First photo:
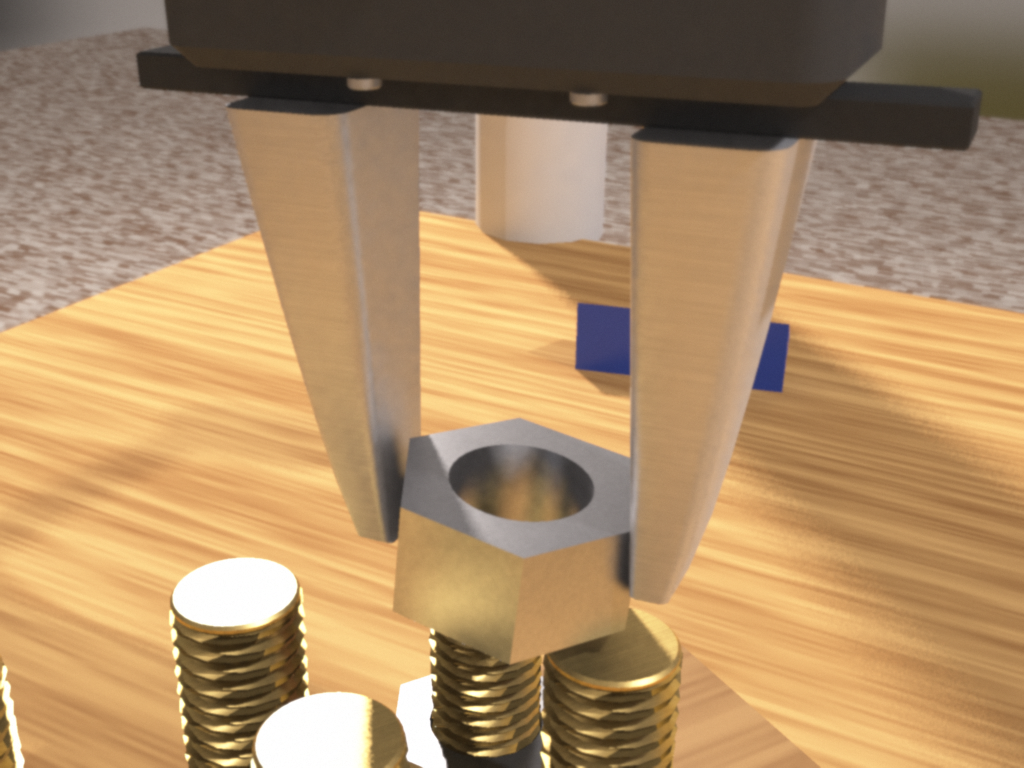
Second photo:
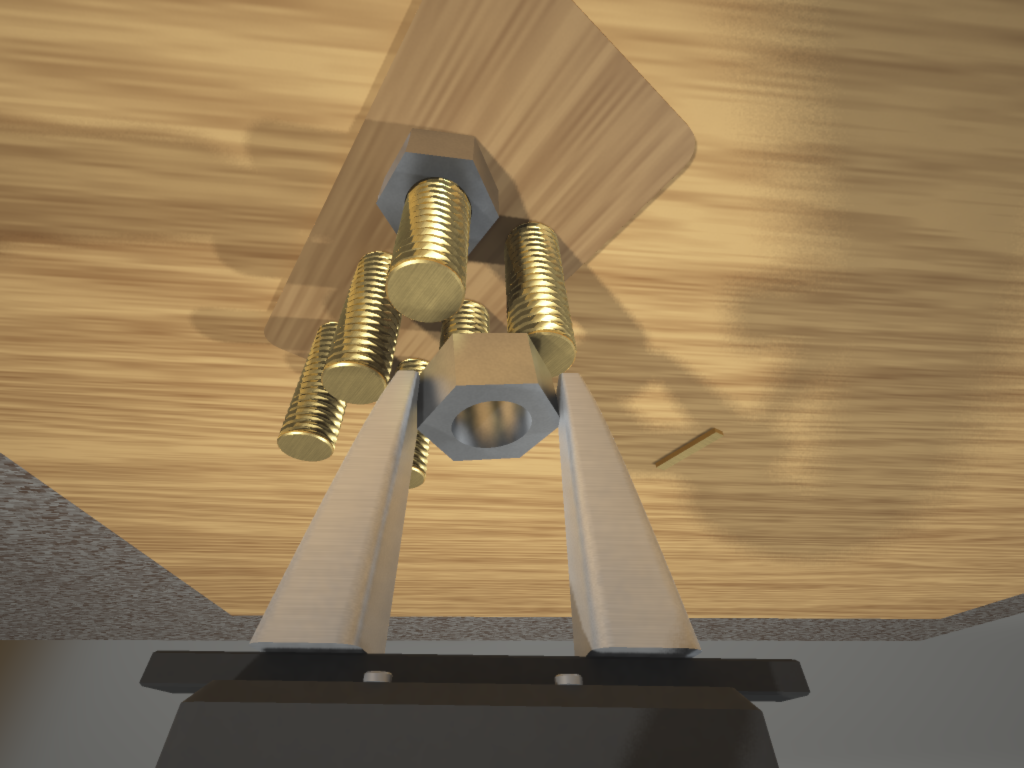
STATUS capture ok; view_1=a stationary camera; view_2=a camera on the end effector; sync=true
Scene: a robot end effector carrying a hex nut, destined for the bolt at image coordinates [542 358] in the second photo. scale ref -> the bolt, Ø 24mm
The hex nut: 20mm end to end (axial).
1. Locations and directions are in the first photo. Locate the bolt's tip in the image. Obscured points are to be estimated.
(613, 642)
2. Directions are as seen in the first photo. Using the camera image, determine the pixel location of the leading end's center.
(508, 582)
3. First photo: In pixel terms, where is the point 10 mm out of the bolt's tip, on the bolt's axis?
(616, 592)
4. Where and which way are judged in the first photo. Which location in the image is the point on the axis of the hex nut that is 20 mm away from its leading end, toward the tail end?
(521, 483)
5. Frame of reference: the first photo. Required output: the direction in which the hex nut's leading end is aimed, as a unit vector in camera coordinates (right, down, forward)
[-0.11, 0.89, 0.44]
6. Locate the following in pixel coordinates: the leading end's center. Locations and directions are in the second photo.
(485, 375)
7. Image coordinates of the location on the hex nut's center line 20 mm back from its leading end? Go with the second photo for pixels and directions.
(491, 424)
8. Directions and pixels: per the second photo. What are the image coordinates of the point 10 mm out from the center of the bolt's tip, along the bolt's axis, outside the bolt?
(544, 380)
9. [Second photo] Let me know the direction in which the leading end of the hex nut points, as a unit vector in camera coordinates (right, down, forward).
[-0.12, -0.76, 0.64]
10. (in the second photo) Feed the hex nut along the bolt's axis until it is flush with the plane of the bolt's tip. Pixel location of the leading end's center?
(485, 359)
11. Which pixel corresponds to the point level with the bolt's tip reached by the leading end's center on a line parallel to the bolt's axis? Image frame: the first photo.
(508, 616)
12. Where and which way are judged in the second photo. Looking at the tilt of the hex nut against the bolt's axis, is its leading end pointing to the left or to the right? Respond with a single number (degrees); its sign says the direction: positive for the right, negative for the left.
-6
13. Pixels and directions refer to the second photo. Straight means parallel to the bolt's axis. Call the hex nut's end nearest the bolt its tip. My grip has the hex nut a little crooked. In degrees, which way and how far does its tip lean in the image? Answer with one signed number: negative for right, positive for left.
6°
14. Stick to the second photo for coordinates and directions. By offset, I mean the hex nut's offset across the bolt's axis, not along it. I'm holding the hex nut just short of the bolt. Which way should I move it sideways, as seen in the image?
Right.
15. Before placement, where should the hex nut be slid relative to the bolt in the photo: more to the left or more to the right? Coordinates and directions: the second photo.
It should be slid more to the right.
